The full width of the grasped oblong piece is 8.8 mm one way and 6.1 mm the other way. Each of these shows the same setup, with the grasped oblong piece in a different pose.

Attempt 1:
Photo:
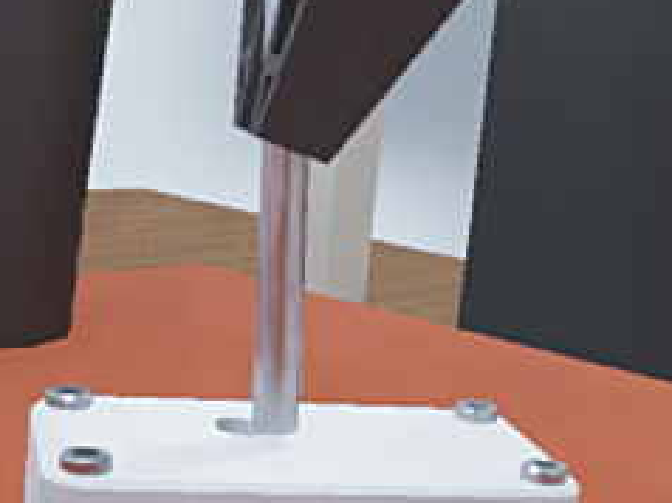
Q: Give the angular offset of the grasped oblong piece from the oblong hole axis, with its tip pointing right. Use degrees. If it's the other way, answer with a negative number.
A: +3
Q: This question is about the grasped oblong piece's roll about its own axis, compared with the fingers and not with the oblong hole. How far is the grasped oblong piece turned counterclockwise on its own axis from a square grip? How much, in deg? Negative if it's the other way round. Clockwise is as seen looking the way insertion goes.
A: 0
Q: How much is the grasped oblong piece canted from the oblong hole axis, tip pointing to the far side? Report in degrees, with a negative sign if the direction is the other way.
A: +3
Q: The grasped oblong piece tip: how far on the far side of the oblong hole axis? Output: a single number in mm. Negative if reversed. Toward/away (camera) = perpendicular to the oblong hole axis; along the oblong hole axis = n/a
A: -6.0
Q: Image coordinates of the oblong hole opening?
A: [240, 425]
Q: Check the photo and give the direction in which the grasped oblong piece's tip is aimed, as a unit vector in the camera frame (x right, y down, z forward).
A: [-0.05, 0.97, 0.25]
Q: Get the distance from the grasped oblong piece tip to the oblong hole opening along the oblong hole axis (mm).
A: 2.2

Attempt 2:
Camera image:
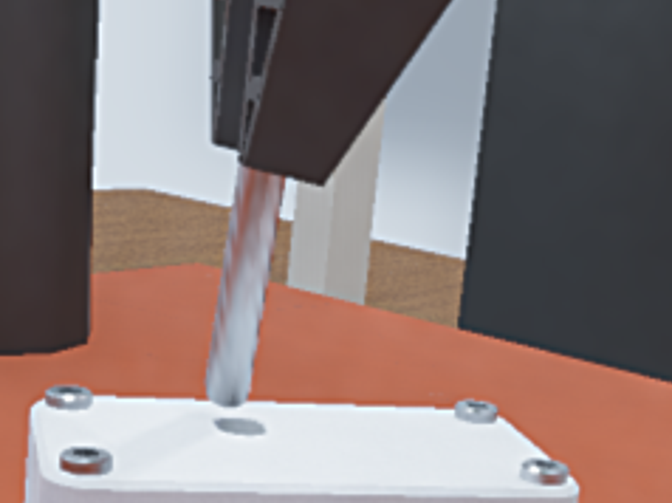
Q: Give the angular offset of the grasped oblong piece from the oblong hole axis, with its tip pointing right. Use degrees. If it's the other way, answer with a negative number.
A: -3
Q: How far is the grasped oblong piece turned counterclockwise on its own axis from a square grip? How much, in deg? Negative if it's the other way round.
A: 0
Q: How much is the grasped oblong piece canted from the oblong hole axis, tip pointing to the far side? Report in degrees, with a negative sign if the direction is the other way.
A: +25
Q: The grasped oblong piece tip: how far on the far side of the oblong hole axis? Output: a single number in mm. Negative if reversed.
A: +4.0
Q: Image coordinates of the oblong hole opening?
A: [240, 425]
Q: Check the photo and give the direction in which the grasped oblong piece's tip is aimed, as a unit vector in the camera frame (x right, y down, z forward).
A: [-0.19, 0.78, 0.59]
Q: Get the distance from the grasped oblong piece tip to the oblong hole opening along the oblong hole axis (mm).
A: 4.2

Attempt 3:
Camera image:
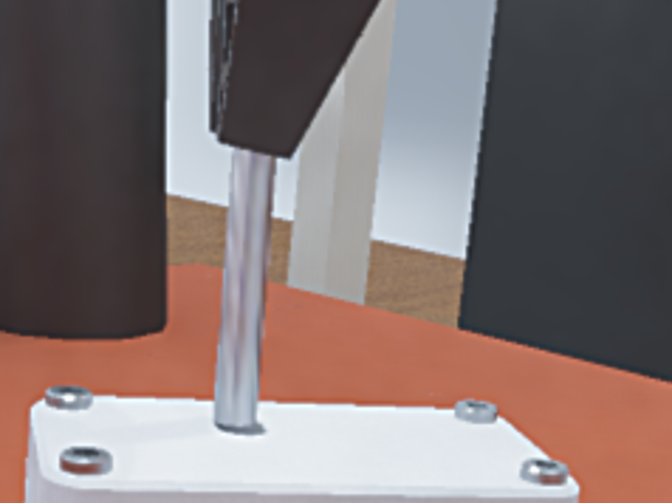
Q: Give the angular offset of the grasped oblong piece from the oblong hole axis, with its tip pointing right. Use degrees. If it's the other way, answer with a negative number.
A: +1
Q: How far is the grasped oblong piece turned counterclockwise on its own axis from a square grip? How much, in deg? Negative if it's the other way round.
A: -16
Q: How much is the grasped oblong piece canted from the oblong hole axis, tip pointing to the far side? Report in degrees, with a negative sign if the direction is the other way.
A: -4
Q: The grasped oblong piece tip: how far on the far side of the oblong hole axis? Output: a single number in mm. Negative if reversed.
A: +1.3
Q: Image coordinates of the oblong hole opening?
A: [240, 425]
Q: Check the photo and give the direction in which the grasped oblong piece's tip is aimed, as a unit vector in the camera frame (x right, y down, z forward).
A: [-0.09, 0.99, 0.14]
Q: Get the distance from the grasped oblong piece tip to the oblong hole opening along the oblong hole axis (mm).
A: 0.4

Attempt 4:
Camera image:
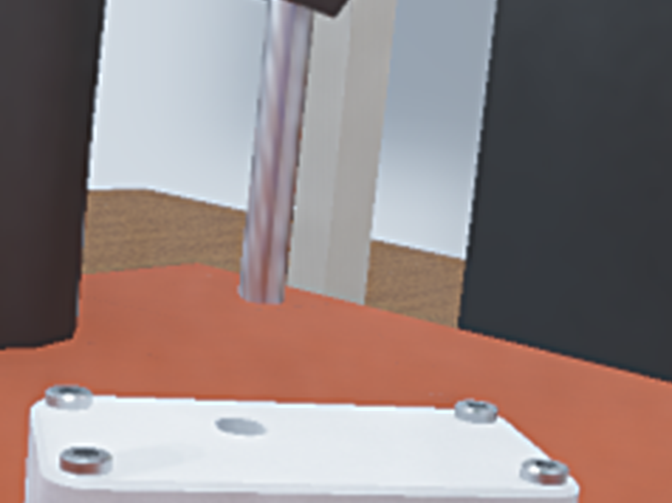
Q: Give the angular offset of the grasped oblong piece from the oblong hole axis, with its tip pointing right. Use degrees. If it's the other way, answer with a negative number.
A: 0
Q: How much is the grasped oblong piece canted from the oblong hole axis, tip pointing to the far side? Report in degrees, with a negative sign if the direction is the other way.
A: +2
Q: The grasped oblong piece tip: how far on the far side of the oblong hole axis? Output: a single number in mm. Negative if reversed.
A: -7.4
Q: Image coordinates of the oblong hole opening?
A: [240, 425]
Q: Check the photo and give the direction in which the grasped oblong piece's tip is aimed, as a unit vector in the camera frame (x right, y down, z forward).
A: [-0.12, 0.96, 0.24]
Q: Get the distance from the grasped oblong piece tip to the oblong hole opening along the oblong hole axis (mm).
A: 20.9

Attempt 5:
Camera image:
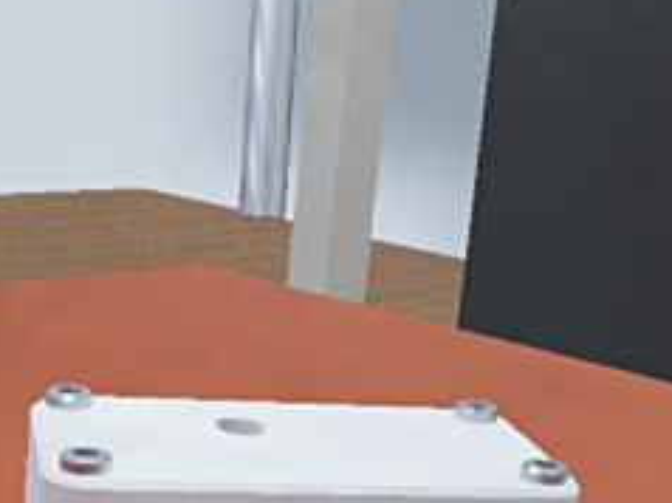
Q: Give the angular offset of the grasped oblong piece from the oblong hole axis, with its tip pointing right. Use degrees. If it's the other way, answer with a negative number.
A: +2
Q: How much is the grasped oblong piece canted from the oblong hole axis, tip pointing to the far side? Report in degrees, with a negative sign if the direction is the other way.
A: -12
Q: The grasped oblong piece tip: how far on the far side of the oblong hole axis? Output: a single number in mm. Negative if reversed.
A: +0.3
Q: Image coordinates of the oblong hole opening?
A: [240, 425]
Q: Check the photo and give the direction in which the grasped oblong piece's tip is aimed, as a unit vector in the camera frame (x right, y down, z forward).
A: [-0.06, 1.00, -0.01]
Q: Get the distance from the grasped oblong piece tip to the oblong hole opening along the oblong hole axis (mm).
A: 30.8

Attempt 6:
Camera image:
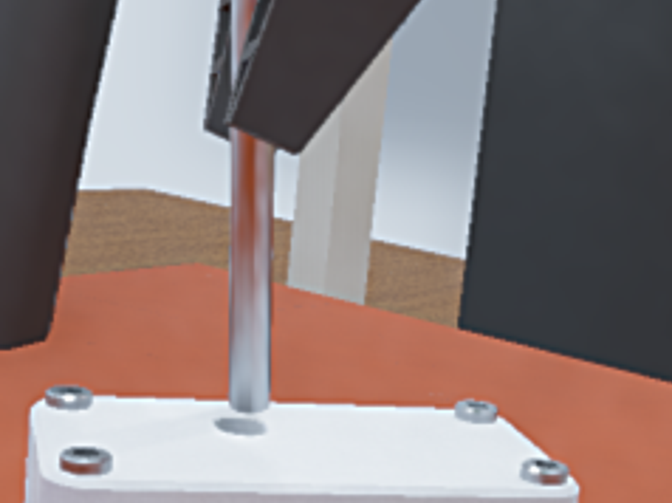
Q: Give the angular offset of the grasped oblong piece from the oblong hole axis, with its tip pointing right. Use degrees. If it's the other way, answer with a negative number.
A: +4
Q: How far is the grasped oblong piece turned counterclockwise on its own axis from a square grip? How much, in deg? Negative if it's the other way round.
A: -7
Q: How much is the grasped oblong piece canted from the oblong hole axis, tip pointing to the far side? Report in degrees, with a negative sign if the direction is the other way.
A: +10
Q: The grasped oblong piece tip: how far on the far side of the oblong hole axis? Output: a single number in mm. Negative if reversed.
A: +6.6
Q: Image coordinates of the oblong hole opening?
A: [240, 425]
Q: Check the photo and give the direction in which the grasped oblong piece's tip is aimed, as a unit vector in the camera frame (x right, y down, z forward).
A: [-0.05, 0.92, 0.38]
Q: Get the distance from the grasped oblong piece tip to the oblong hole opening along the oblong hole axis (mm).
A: 2.1

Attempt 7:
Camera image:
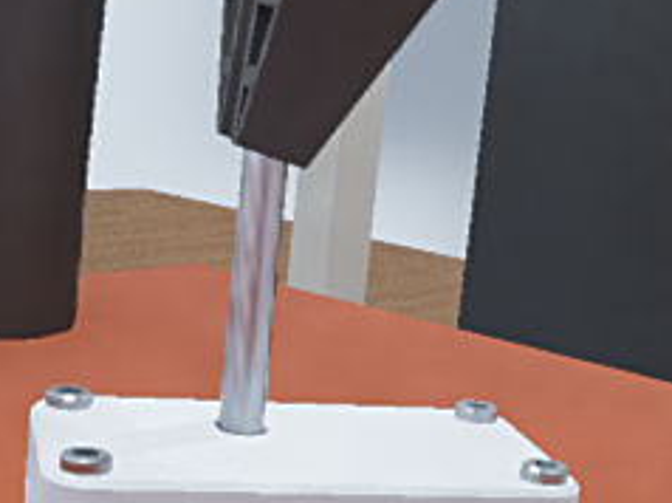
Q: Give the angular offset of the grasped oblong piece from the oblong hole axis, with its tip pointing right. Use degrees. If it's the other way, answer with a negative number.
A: 0
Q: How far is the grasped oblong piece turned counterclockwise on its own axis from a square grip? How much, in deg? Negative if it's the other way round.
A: 0
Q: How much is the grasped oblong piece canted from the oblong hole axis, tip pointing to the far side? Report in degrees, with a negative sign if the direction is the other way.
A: 0
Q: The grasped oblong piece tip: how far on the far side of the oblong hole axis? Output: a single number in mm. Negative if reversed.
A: 0.0
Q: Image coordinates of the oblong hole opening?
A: [240, 425]
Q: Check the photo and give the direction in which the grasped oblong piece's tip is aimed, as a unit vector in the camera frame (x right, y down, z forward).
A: [-0.11, 0.97, 0.20]
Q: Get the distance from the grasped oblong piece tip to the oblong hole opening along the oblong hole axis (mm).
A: 0.2

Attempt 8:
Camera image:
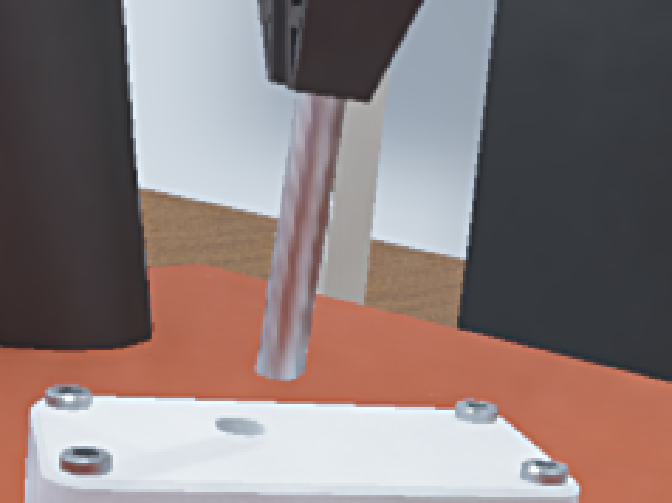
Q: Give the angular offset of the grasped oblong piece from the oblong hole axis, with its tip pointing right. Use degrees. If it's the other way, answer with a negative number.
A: -3
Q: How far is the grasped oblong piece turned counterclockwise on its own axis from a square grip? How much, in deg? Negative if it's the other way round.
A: -31
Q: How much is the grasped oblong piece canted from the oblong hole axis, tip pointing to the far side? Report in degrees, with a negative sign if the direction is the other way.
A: +4
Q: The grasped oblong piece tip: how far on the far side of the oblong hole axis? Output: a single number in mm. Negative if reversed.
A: -3.8
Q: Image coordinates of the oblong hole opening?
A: [240, 425]
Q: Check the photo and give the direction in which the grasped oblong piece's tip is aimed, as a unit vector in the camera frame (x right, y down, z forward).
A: [-0.16, 0.95, 0.27]
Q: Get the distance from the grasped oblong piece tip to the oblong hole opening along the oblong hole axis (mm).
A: 9.8
